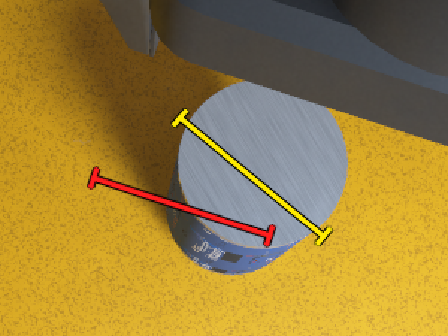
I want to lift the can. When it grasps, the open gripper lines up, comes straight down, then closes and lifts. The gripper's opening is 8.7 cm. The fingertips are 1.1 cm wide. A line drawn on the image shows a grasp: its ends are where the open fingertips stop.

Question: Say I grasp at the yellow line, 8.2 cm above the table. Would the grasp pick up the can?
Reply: Yes.
